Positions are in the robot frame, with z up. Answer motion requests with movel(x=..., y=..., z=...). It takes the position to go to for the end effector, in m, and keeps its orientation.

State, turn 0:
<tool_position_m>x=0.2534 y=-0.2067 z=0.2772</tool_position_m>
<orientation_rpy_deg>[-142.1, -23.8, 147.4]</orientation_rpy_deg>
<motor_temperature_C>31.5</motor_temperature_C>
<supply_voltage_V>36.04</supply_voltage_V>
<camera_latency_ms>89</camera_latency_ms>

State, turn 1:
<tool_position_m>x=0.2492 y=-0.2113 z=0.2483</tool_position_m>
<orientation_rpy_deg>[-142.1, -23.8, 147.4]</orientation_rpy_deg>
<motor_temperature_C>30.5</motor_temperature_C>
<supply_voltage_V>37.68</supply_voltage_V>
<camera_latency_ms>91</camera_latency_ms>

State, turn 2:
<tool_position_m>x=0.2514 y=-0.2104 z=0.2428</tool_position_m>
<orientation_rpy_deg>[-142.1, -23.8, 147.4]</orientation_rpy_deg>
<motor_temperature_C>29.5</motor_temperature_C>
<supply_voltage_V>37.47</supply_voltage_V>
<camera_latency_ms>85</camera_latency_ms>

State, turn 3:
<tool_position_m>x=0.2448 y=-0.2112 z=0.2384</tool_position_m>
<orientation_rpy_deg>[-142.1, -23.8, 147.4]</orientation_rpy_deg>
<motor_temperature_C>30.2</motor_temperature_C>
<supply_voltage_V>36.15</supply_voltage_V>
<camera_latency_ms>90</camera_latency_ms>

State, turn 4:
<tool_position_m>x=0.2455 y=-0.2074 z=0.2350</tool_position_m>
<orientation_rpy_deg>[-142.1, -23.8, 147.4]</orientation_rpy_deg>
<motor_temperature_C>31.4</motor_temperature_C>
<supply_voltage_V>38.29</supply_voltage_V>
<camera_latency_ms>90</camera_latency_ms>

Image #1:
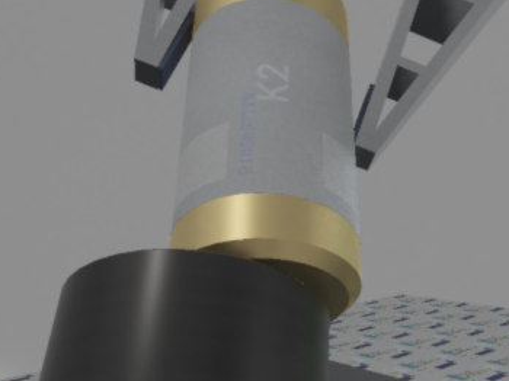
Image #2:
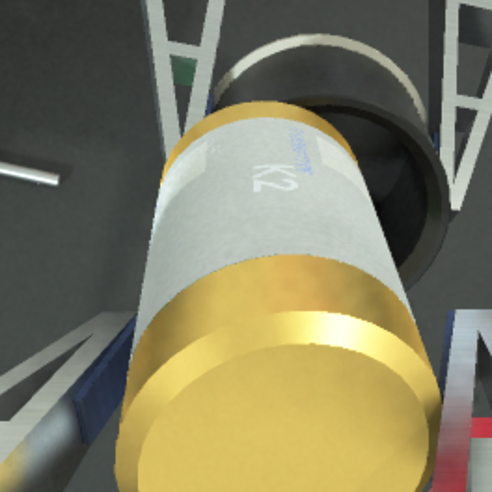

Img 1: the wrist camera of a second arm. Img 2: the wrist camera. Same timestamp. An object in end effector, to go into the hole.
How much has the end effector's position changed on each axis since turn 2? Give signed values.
x=-0.0059 y=0.0030 z=-0.0078
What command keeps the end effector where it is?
movel(x=0.2455, y=-0.2074, z=0.2350)
